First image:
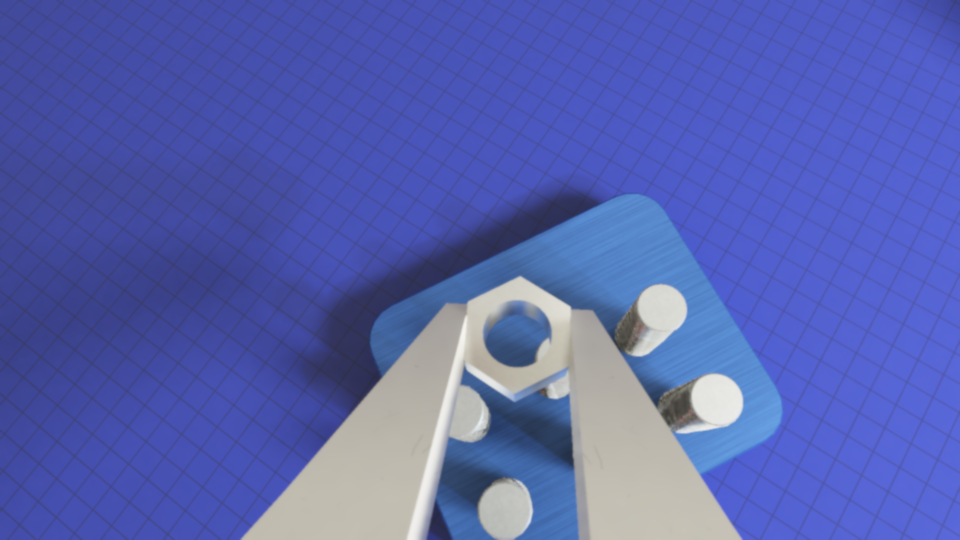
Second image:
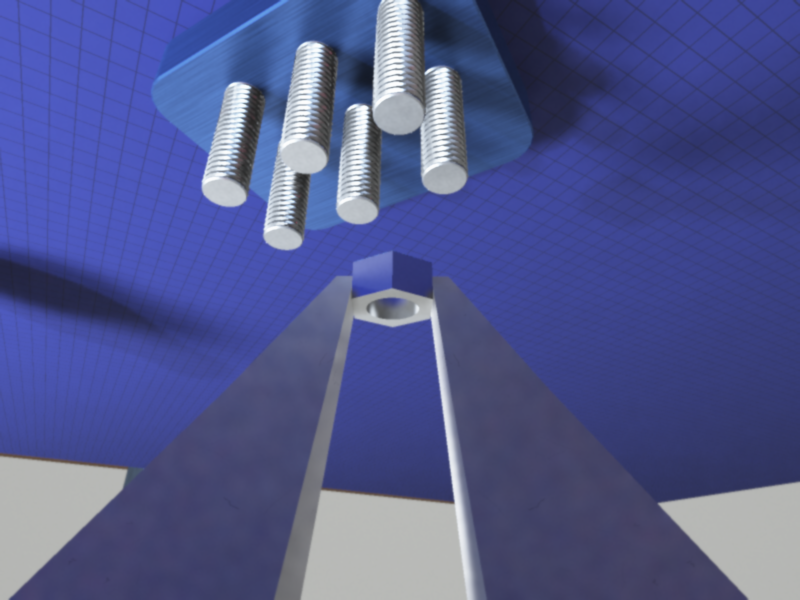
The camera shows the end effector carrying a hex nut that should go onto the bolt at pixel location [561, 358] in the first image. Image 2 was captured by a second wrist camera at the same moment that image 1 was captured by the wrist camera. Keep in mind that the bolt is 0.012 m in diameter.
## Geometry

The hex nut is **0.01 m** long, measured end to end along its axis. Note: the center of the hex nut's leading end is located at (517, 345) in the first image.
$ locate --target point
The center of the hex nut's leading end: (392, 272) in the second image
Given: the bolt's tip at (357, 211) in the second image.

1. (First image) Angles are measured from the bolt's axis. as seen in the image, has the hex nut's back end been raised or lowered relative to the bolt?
it's been raised.
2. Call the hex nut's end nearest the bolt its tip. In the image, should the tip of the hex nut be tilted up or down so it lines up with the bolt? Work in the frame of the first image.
up
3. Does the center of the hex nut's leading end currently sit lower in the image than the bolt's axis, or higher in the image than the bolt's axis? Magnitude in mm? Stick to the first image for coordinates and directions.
Lower, 0.5 mm
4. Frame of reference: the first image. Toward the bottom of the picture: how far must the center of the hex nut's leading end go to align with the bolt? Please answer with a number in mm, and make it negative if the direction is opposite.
-0.5
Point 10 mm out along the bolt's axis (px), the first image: (564, 351)
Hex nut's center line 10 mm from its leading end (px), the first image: (517, 333)
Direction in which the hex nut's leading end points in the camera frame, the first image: [0.06, 0.36, 0.93]
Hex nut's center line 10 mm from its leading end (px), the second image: (392, 308)
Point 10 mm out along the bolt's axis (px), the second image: (355, 241)
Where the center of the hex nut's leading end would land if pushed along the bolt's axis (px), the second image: (393, 209)
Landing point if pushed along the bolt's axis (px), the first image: (517, 360)
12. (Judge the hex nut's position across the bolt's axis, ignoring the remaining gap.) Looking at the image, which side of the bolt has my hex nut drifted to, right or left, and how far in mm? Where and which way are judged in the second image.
Right, 9.8 mm
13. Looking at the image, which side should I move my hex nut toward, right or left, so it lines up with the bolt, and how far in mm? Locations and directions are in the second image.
Left, 9.8 mm
